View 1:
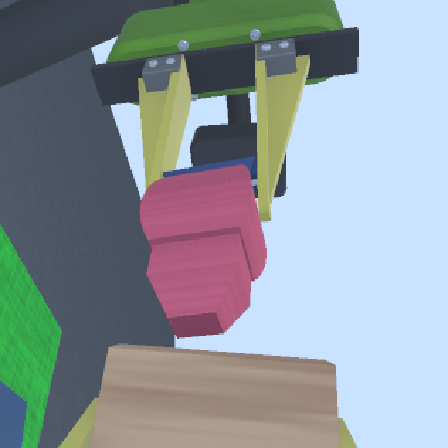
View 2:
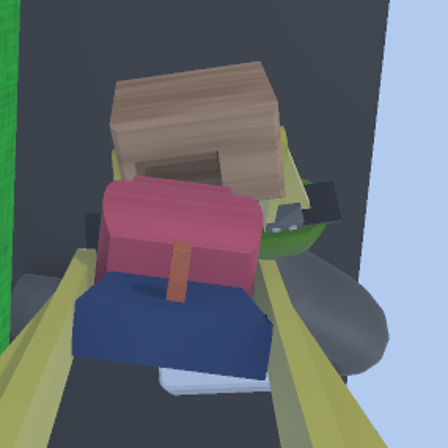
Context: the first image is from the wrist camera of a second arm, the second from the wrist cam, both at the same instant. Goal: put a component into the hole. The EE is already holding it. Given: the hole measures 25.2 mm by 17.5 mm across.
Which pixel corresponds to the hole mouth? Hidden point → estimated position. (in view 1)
[192, 365]
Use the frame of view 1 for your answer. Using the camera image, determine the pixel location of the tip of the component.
[196, 325]
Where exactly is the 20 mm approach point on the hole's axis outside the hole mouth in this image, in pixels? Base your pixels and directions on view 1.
[199, 291]
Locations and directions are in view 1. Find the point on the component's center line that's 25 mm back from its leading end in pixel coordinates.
[203, 258]
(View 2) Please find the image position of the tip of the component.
[179, 195]
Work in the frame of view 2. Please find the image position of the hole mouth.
[180, 181]
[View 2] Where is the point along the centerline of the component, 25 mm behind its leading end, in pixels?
[177, 233]
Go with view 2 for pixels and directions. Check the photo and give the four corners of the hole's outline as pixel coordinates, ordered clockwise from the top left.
[134, 162], [218, 150], [224, 199], [143, 210]
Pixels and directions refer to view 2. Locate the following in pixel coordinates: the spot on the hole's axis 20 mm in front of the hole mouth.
[182, 223]
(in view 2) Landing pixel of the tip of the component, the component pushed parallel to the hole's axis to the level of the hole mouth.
[178, 172]
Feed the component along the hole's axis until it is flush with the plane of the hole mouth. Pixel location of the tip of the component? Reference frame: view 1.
[191, 369]
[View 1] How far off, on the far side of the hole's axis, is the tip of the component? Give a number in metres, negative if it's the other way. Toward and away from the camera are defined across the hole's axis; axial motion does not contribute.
0.003
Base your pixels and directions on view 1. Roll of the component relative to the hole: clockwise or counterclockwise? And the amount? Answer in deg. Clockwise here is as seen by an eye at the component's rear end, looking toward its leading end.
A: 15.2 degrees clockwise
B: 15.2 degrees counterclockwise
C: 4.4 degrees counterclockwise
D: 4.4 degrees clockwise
A
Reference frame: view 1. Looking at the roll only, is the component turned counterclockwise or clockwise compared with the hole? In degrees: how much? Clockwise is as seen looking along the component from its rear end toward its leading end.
15.2 degrees clockwise
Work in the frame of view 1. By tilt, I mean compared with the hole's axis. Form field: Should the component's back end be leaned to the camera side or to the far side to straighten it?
The back end should be leaned 15.4° to the camera side.
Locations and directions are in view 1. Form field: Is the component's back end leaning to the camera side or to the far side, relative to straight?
The back end leans 15.4° to the far side.
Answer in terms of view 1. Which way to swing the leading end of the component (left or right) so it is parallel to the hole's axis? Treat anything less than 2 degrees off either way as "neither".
neither
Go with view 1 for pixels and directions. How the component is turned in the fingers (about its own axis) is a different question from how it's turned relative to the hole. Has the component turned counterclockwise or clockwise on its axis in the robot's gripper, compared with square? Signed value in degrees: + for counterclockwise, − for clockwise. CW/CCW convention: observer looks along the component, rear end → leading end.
-4.0
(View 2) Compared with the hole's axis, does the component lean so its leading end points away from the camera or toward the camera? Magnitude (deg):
15.2 degrees away
